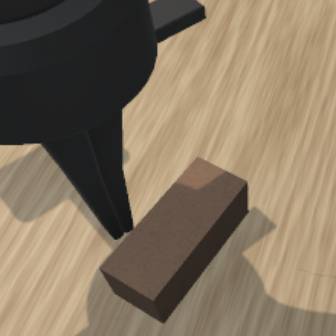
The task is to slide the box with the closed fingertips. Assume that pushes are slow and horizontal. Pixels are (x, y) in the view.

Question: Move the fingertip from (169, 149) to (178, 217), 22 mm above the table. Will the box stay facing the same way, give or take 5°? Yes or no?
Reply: No
